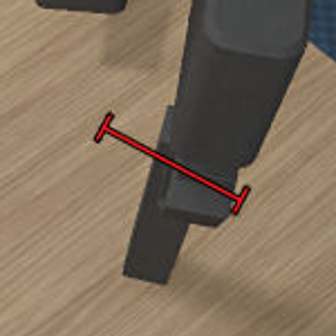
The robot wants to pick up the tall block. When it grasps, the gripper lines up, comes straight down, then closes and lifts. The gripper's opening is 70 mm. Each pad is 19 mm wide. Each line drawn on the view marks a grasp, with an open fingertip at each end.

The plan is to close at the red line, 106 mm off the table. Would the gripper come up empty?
No.
